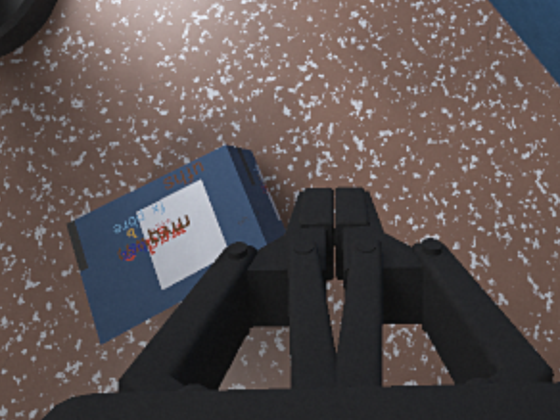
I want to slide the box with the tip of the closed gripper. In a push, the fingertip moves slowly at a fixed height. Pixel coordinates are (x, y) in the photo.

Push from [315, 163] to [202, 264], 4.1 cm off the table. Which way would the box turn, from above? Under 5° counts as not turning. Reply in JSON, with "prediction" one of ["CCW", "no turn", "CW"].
{"prediction": "CW"}
